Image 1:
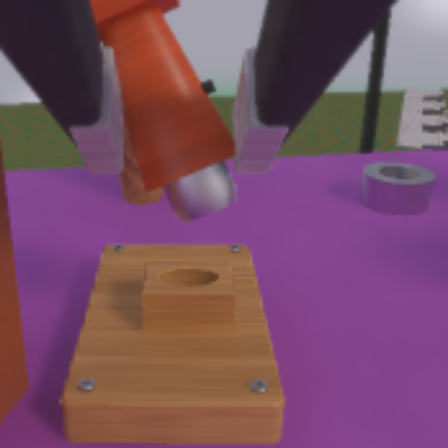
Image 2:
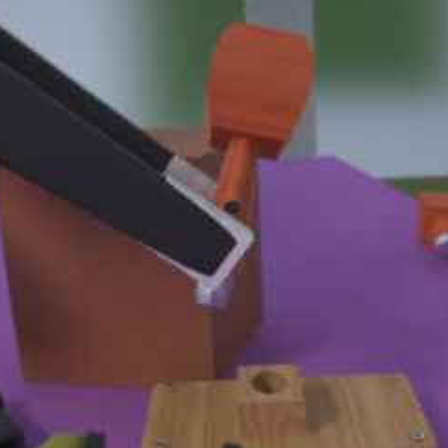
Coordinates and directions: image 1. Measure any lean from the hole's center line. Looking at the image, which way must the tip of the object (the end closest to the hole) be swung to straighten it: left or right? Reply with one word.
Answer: left

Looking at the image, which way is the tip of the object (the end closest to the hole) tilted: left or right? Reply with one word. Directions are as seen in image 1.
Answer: right

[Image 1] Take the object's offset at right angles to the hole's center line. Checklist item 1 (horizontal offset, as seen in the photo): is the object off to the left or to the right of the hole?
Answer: Right

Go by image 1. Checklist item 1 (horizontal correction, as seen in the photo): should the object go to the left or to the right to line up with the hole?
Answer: Left

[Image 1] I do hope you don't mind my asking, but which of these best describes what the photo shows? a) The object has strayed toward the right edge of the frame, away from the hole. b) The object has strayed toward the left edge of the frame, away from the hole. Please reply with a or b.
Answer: a

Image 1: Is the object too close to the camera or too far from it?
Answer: Too close

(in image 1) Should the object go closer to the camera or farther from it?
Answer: Farther

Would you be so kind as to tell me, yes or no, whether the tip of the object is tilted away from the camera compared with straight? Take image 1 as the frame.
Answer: No

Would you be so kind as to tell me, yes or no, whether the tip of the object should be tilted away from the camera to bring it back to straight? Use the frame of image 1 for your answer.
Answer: Yes

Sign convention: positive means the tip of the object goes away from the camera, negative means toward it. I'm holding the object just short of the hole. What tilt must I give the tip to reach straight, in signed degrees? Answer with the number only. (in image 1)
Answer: 15
